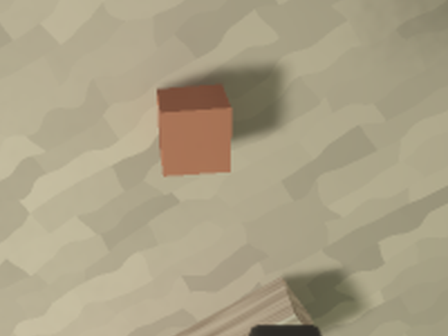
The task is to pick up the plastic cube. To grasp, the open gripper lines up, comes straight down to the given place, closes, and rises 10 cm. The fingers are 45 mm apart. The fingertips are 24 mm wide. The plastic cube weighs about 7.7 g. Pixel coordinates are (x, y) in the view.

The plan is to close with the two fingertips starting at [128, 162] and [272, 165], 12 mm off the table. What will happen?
It's held firmly, and lifts cleanly.
